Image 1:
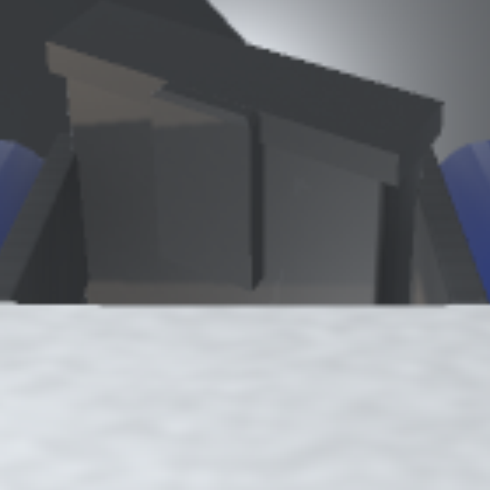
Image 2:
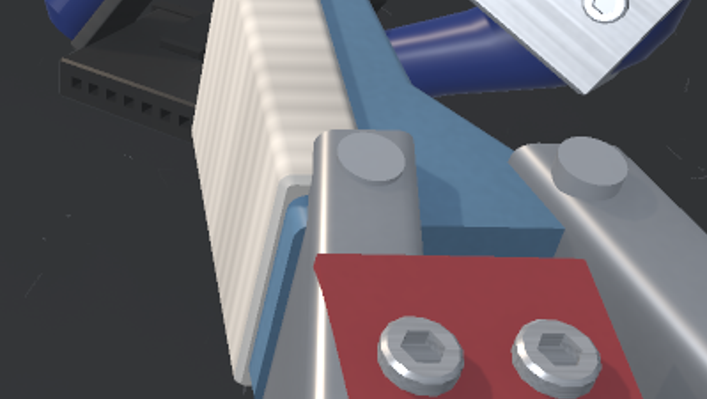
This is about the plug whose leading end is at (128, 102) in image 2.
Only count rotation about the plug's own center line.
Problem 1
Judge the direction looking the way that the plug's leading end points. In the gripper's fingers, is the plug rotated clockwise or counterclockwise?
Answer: clockwise
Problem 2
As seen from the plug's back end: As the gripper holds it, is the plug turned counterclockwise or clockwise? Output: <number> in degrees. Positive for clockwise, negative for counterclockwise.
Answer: 30
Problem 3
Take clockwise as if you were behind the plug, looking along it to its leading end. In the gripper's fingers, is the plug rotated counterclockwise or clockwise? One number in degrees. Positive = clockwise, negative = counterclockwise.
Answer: 30
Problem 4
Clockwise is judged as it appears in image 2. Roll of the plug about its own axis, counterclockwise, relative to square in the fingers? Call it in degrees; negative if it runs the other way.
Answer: 30
